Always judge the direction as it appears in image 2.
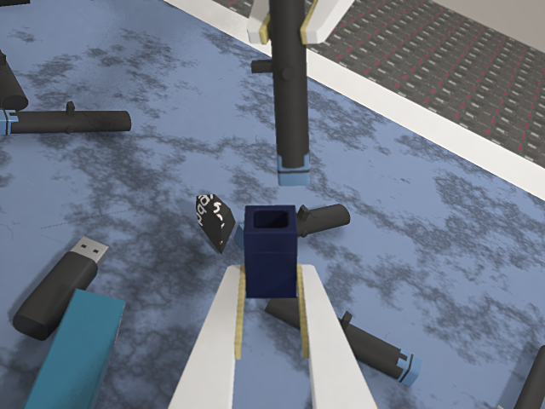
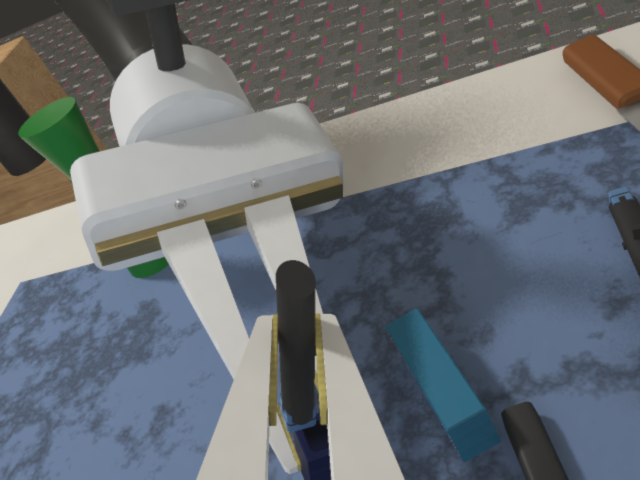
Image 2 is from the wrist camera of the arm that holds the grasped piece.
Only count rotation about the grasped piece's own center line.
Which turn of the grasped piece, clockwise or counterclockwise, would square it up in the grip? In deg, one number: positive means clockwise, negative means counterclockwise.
16

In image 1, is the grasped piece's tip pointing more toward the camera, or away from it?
Away

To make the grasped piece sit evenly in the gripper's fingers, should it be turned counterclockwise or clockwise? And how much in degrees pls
16° clockwise
